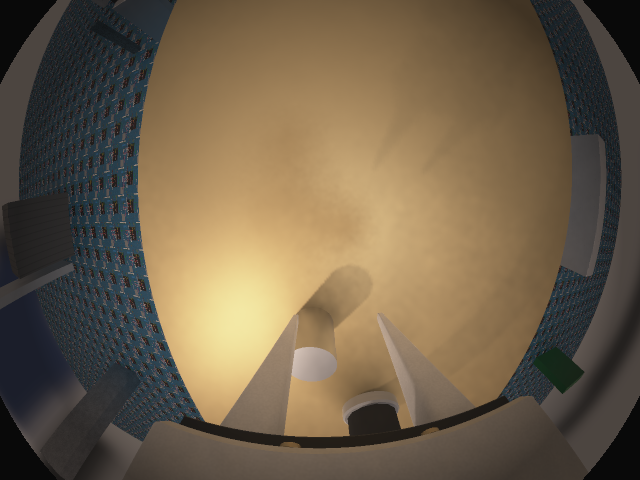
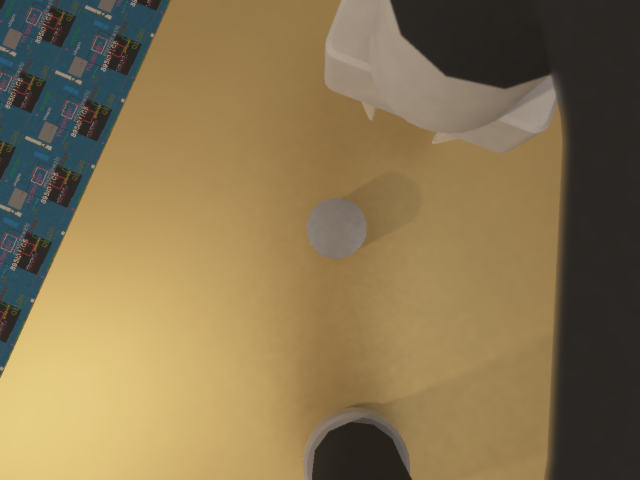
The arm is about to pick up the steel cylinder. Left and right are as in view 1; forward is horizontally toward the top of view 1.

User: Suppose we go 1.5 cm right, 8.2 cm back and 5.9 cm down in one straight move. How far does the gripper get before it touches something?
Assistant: About 6.8 cm
